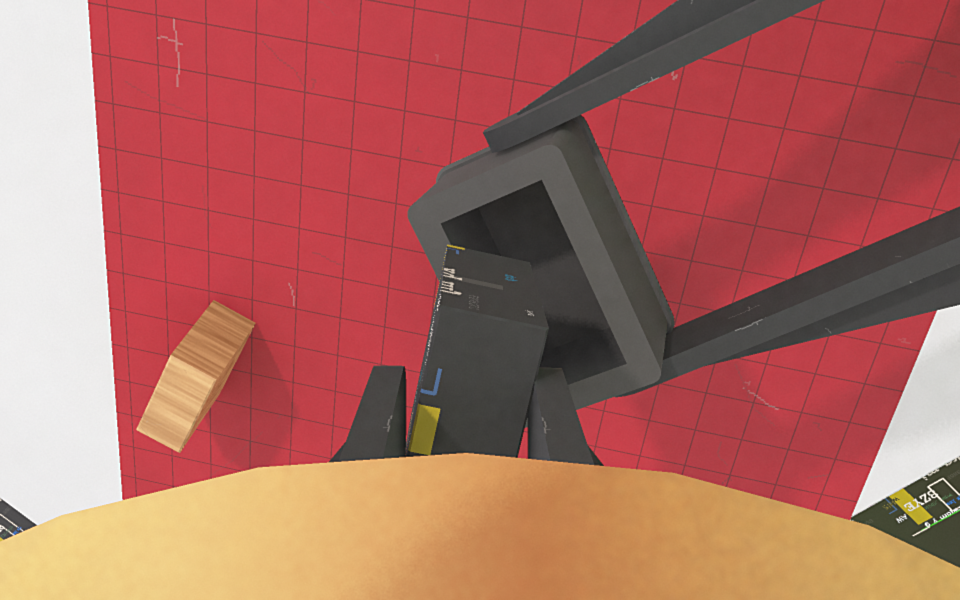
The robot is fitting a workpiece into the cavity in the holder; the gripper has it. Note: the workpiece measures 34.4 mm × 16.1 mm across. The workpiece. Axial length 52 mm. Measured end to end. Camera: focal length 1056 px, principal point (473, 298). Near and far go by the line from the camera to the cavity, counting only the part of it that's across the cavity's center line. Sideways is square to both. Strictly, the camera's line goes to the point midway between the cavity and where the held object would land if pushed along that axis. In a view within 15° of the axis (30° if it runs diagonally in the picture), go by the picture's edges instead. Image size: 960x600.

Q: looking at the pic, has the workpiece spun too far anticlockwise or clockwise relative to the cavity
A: clockwise
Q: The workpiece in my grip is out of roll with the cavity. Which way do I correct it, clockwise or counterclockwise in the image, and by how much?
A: Counterclockwise, by 38°.
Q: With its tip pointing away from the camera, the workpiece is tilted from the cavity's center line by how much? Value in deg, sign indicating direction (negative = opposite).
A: +12
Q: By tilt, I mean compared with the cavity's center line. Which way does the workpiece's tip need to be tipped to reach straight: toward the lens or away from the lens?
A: Toward the lens, by 12°.
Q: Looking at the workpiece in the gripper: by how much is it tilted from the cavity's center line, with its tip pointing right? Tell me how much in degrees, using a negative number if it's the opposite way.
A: -8
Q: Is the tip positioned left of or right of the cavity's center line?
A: Left
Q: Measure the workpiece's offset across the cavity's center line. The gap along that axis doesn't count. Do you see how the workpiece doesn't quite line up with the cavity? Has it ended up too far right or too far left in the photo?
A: It's ended up too far left.
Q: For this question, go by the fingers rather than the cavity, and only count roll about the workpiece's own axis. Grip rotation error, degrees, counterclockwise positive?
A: -11°
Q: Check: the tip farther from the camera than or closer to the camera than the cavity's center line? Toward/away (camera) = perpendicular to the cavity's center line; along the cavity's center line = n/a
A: Farther
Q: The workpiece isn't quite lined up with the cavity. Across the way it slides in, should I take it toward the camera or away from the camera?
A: toward
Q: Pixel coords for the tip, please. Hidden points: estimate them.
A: (469, 338)
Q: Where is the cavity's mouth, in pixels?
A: (533, 293)
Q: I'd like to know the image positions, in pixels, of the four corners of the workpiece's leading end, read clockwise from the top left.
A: (447, 244), (529, 261), (490, 428), (411, 412)
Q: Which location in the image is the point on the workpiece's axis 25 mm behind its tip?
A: (469, 375)
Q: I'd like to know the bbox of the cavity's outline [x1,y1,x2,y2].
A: [440, 179, 626, 399]
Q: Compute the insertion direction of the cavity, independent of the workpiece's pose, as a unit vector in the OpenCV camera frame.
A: [0.21, -0.32, 0.92]
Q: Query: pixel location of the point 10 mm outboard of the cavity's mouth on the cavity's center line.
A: (525, 310)
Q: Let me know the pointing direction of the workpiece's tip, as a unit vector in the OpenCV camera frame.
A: [0.00, -0.22, 0.98]
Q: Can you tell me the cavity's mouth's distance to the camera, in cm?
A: 21.0 cm
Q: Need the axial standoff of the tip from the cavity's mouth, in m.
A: 0.010
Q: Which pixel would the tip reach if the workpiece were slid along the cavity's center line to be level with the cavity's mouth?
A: (480, 321)
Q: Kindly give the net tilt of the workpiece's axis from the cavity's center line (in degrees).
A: 14
